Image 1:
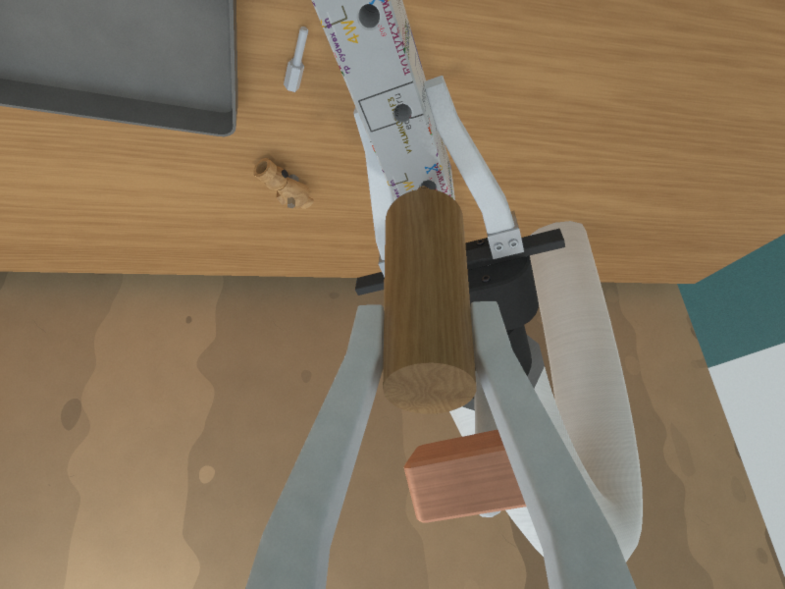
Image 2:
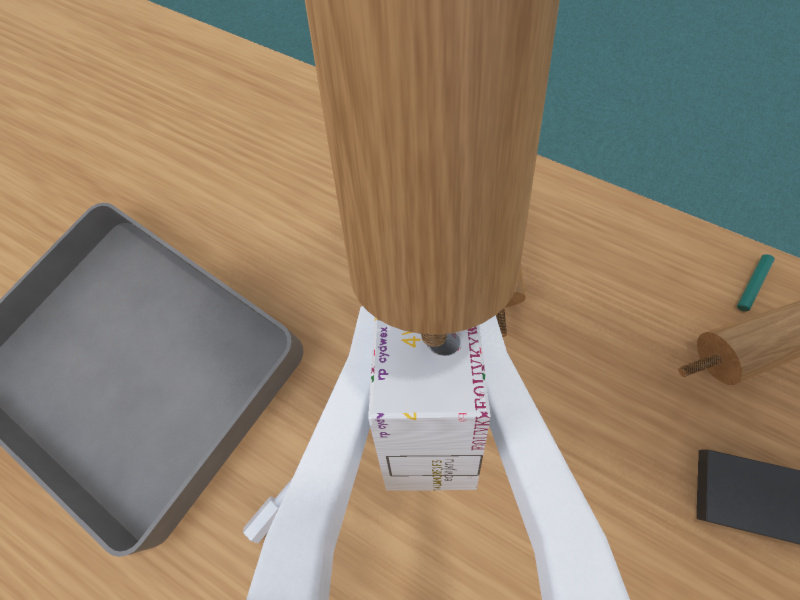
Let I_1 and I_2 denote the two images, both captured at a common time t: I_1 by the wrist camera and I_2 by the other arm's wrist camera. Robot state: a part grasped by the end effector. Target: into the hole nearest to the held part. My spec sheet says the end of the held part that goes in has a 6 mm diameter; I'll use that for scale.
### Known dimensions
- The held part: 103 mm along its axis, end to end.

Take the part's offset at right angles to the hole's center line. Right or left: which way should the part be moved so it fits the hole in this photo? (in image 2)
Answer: right
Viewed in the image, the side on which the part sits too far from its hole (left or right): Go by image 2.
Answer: Left
